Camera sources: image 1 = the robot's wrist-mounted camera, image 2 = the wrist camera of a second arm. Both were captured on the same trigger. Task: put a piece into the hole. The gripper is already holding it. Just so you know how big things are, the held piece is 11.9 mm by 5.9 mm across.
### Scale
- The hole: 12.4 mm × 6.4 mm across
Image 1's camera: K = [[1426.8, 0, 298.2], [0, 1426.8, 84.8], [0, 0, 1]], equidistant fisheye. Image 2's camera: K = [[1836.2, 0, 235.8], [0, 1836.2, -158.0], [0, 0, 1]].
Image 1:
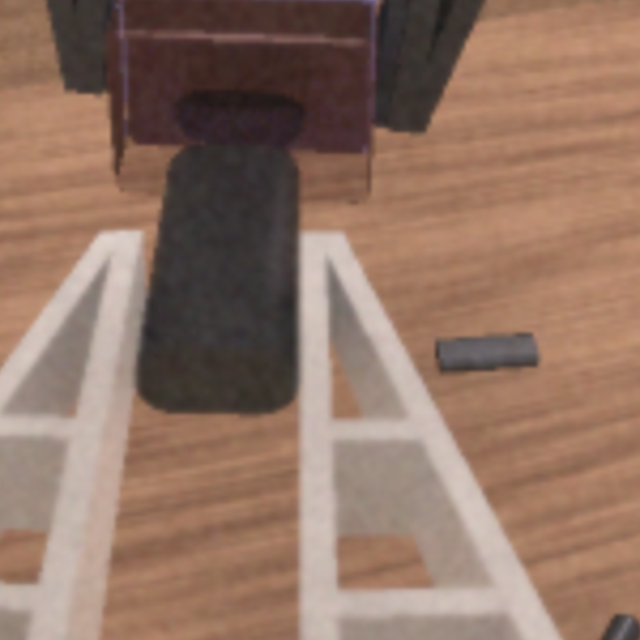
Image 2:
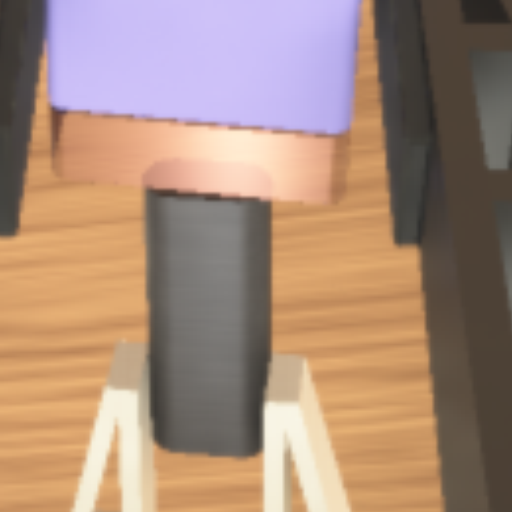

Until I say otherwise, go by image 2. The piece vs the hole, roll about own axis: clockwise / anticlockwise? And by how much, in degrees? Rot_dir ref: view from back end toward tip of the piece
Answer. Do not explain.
Anticlockwise, 0.6 deg
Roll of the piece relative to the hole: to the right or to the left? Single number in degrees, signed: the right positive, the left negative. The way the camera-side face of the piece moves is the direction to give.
-0.6
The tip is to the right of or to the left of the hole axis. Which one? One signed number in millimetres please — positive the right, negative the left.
0.0
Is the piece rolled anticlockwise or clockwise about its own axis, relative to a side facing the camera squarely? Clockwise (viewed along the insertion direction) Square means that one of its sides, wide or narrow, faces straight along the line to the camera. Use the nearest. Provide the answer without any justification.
Anticlockwise
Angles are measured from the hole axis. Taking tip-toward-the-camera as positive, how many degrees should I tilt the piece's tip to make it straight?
8.9 degrees
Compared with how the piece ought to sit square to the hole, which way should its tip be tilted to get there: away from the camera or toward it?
Toward it
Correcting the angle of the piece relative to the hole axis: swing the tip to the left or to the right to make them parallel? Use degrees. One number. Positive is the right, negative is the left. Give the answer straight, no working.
1.7
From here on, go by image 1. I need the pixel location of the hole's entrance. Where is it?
(240, 122)
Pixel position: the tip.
(233, 174)
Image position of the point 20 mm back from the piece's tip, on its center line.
(223, 300)
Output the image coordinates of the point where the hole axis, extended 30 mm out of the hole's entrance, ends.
(209, 348)
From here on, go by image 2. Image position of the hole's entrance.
(208, 116)
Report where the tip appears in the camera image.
(207, 179)
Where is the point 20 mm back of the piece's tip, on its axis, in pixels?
(210, 350)
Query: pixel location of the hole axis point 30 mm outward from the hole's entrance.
(203, 341)
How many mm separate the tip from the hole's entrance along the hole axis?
7.8 mm
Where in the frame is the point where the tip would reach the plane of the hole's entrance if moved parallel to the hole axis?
(208, 116)
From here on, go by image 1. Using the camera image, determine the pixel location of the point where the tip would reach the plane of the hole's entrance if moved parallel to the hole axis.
(240, 123)
